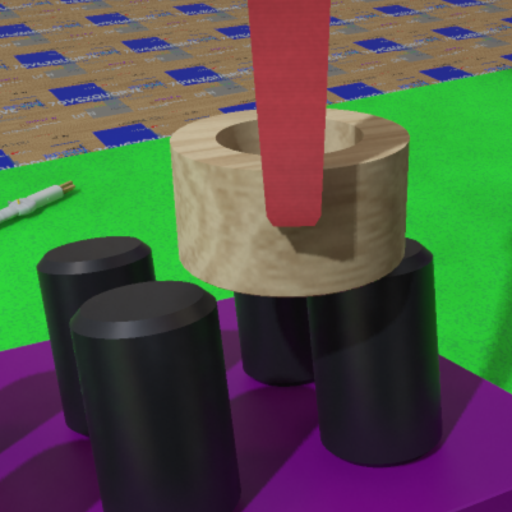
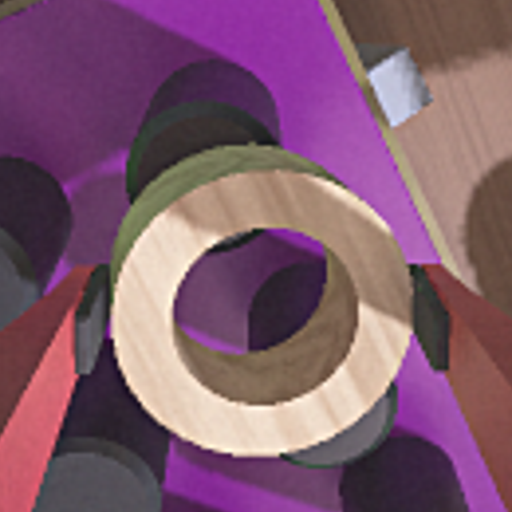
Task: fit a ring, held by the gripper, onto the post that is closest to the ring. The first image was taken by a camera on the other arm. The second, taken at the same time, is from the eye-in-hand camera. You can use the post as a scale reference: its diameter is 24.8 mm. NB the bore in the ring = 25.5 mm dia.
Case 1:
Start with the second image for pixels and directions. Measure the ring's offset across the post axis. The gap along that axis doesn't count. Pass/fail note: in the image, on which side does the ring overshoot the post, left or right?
Right

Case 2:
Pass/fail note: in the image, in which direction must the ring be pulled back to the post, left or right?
Left

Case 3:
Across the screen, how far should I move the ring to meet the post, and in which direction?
7 mm to the left

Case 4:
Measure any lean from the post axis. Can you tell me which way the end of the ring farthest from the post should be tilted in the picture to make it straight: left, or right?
Left

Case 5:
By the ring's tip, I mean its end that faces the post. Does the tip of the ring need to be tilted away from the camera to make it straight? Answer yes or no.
no

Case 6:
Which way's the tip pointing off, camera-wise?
Away from the camera.

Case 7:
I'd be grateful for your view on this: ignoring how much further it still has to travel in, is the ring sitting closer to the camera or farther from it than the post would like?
farther
